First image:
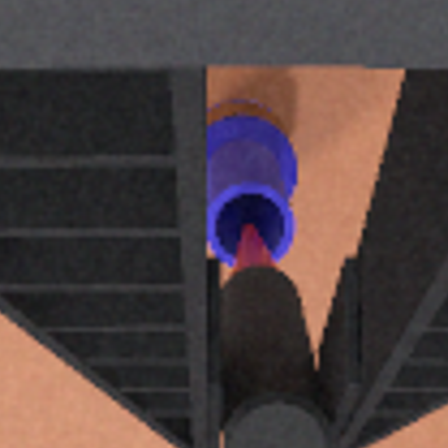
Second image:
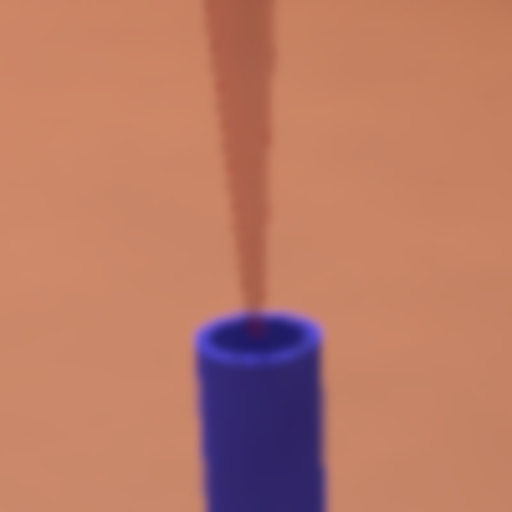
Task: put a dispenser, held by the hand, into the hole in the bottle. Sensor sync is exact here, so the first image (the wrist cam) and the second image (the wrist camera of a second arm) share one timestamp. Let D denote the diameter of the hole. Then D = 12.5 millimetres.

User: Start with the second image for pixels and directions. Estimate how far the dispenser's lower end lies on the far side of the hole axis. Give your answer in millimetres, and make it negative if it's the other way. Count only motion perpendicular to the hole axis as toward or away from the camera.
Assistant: 0

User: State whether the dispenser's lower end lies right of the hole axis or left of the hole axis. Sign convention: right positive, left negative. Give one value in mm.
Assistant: 0
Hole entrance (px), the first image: (250, 227)
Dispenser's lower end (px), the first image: (249, 229)
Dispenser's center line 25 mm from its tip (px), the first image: (253, 259)
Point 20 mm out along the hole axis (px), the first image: (253, 250)
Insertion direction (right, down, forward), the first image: [0.00, -0.30, 0.96]
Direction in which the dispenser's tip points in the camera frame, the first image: [0.00, -0.30, 0.96]
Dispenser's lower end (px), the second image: (255, 334)
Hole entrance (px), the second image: (257, 336)
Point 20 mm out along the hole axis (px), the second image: (250, 182)
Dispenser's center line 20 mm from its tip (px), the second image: (248, 180)
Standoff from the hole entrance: 0 mm
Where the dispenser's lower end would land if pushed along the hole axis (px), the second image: (255, 335)
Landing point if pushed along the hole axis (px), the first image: (249, 229)

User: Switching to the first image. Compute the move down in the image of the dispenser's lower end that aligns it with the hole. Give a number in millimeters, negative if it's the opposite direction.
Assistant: 0
